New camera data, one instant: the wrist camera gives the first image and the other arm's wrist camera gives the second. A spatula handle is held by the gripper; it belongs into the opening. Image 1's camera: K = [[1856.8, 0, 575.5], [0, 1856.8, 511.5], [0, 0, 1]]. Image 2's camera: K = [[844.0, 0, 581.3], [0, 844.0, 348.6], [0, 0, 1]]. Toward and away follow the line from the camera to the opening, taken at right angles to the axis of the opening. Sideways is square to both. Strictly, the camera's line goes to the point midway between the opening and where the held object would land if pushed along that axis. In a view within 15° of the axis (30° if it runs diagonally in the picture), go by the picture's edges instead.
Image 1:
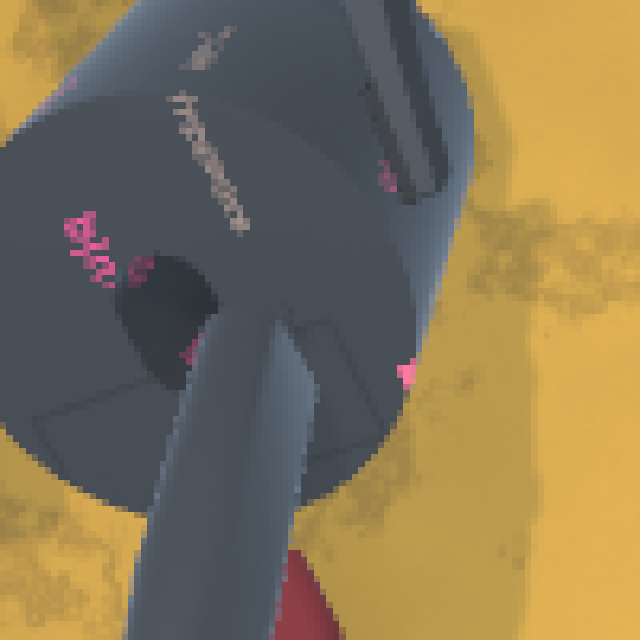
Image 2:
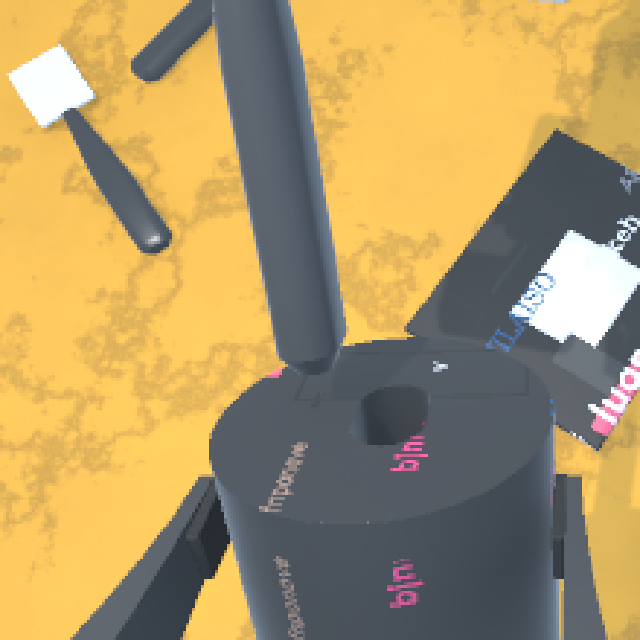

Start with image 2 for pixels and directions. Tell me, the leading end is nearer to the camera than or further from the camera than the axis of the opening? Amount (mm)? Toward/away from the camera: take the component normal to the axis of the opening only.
6 mm further

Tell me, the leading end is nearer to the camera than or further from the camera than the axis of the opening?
further

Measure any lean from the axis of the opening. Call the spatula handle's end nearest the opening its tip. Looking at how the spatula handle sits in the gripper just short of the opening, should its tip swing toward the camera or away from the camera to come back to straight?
Its tip should swing 6.3° away from the camera.

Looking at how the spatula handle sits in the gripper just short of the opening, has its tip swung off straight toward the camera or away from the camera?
Its tip has swung 6.3° toward the camera.
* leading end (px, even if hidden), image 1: [263, 348]
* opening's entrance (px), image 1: [176, 326]
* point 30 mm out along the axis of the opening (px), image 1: [110, 444]
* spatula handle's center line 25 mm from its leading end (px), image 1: [235, 467]
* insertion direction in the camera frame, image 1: [0.05, -0.51, 0.86]
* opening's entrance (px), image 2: [391, 413]
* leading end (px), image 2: [317, 363]
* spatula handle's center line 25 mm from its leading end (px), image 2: [291, 220]
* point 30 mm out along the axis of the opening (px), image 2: [369, 251]
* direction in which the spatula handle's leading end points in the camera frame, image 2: [0.05, 0.92, 0.38]
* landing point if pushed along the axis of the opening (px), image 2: [325, 405]
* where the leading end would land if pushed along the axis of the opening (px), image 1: [277, 318]

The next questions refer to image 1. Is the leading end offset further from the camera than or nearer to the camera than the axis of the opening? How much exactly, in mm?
7 mm nearer
